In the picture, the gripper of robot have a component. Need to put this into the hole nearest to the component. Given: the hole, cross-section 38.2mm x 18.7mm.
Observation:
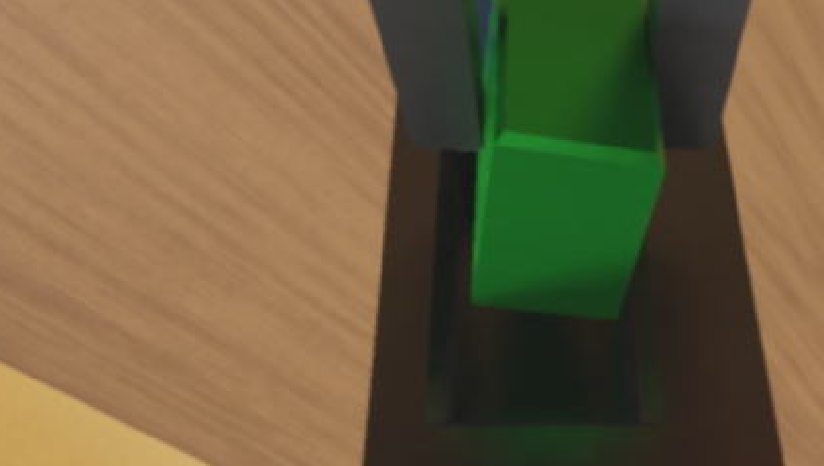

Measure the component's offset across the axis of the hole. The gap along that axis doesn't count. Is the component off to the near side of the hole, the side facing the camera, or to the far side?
far
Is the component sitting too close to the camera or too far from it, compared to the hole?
Too far
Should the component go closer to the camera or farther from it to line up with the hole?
Closer
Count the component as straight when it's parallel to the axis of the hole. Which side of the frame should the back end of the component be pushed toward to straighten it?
Left
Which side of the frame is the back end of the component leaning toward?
Right
